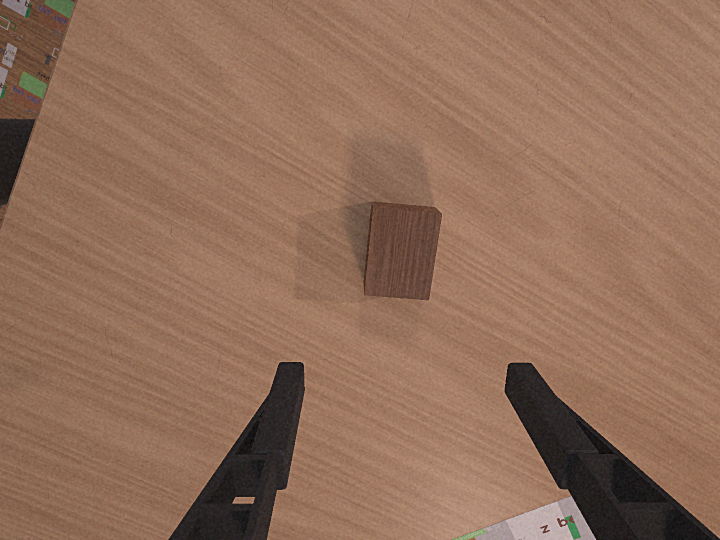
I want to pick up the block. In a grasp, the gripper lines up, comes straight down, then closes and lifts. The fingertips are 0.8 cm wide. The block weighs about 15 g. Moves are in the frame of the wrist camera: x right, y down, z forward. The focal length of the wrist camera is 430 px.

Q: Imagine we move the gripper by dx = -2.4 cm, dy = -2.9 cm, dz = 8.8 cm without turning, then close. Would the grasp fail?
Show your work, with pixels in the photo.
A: Open fingertips: (280, 278) and (401, 279)
Their height above the table: 0.5 cm
Way in: a finger hits the block at (405, 298).
Answer: Yes
